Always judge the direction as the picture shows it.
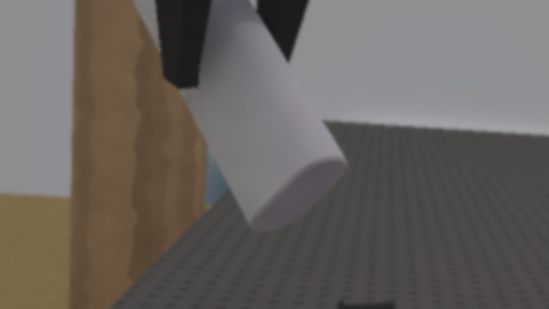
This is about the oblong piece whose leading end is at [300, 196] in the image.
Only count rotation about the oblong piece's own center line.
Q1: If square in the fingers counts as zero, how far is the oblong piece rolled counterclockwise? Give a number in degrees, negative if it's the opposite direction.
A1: -19
